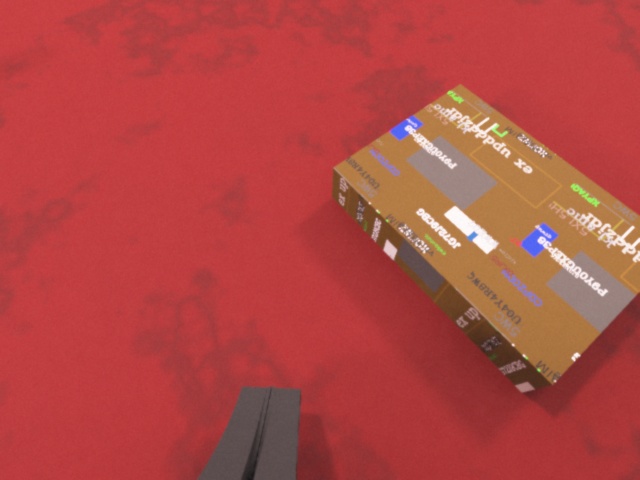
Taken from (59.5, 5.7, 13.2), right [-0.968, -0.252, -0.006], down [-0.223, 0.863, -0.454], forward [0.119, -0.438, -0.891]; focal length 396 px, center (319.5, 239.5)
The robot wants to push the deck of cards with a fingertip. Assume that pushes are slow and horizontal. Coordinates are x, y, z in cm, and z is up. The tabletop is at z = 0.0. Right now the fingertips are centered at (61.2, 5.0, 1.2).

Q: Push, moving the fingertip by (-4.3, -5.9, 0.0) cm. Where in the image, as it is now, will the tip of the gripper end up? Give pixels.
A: (448, 247)

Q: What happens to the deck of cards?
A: It slides along with almost no turn.
